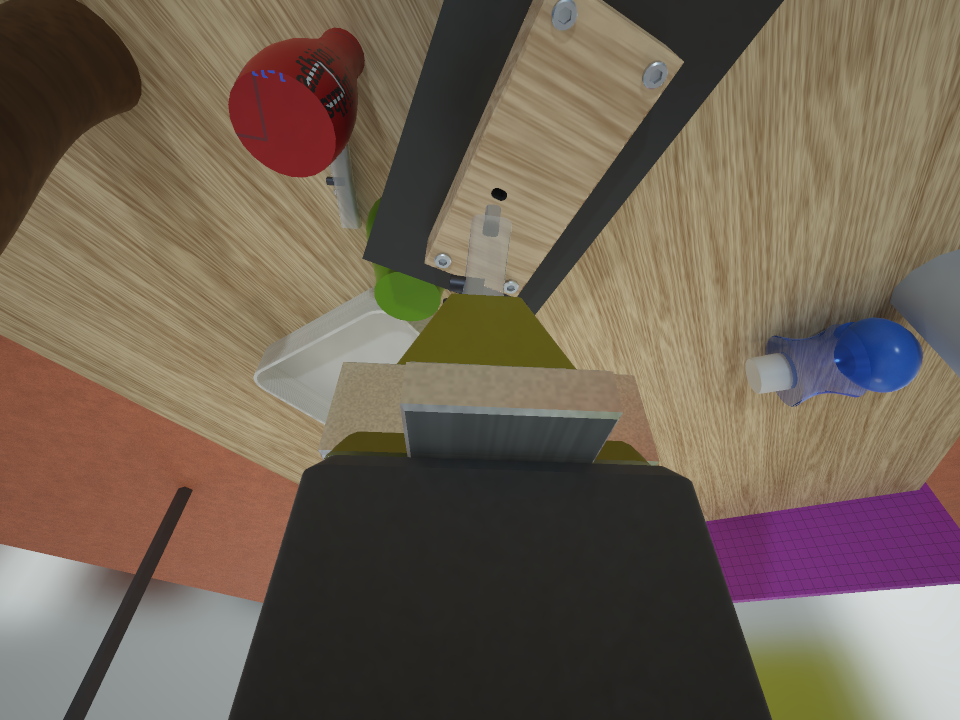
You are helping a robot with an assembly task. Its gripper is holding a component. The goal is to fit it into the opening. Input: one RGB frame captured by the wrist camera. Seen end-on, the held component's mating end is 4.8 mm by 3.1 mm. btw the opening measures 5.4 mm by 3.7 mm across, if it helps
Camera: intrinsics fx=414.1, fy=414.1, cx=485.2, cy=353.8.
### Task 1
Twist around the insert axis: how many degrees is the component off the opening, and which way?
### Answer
21°, counterclockwise

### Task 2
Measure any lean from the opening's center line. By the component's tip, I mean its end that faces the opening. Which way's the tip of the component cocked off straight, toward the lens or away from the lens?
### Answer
Toward

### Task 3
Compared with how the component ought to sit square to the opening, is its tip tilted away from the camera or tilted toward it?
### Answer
Toward it

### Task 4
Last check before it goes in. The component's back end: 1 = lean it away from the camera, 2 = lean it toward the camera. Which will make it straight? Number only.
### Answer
2

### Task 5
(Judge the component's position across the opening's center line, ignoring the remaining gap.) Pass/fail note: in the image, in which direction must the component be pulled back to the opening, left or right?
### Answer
Right

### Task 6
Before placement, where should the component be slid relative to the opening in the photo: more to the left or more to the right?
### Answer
It should be slid more to the right.

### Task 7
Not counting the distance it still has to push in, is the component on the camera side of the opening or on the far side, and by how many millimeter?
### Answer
On the camera side, 1.2 mm.

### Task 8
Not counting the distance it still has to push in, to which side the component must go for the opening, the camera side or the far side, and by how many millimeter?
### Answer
To the far side, 1.2 mm.

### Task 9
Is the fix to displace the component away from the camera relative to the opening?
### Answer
Yes

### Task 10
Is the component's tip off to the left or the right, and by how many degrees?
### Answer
The right, 7°

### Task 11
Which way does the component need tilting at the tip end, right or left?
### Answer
Left
